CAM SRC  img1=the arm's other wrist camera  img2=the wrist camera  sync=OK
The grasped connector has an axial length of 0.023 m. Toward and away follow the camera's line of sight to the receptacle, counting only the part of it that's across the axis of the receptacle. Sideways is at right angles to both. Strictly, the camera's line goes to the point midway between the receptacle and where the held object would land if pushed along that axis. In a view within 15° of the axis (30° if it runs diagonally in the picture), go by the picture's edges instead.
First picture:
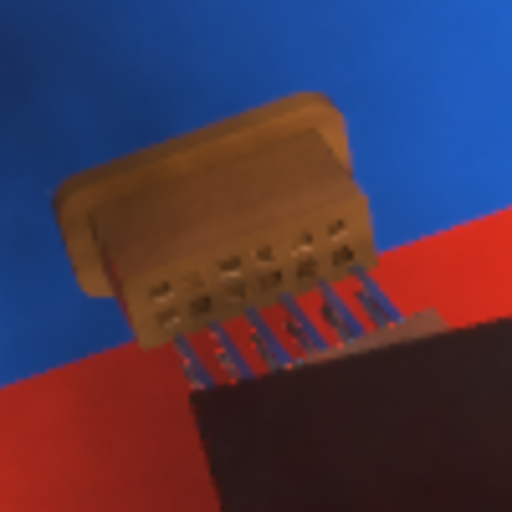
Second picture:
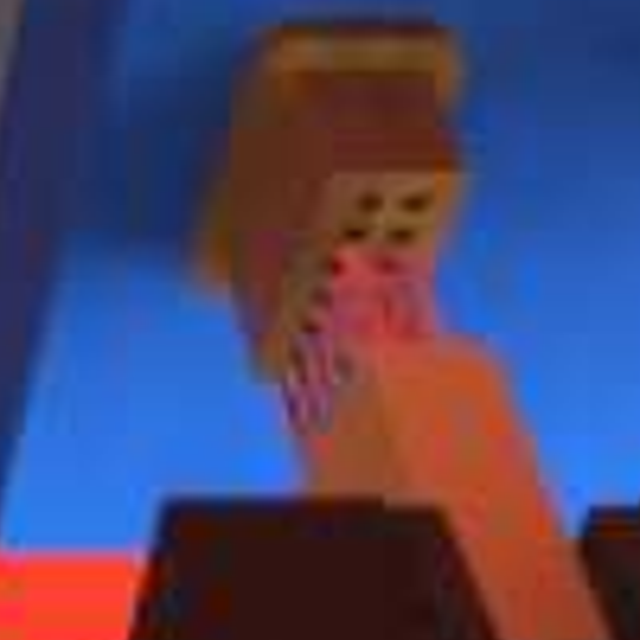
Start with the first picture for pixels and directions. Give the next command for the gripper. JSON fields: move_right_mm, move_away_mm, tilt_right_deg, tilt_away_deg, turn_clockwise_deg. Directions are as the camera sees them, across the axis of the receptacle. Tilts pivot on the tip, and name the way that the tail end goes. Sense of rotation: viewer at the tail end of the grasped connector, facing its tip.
{"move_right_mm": 0.4, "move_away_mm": -1.7, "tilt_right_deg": -3, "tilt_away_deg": 1, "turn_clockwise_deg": 0}
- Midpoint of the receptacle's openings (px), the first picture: (251, 274)
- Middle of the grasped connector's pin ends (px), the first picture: (269, 317)
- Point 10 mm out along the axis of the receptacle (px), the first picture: (312, 375)
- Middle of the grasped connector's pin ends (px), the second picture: (339, 322)
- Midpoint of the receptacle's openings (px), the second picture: (358, 284)
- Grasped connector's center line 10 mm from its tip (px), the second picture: (394, 484)
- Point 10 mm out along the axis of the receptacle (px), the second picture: (410, 435)
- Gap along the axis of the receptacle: 2.7 mm
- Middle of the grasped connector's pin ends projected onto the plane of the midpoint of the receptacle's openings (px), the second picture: (326, 283)
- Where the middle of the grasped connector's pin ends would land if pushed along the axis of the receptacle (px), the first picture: (254, 291)
